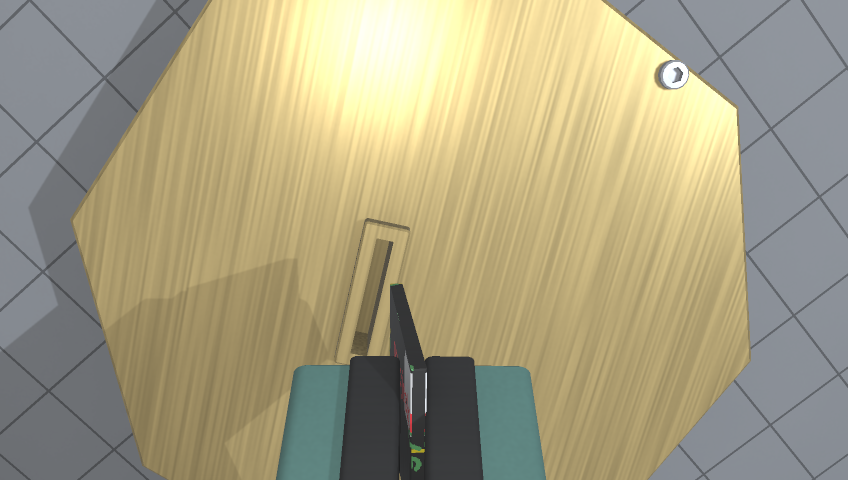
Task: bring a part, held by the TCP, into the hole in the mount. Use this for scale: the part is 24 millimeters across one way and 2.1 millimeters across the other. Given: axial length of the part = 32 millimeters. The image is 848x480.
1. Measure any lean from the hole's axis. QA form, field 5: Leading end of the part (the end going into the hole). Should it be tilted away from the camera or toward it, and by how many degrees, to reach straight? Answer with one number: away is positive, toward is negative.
2°
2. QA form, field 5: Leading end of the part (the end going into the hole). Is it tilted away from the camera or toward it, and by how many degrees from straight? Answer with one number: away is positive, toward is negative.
-2°
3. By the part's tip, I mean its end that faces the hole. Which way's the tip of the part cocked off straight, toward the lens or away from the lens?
Toward
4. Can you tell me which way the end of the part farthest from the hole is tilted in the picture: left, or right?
Right
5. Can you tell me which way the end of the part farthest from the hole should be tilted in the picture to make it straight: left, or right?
Left
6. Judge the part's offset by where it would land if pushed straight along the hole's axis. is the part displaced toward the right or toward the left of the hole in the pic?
toward the right
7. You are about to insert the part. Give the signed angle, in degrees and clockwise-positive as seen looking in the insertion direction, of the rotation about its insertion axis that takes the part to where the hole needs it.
+13°
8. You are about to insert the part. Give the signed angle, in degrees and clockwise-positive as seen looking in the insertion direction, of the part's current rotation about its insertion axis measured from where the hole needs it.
-13°
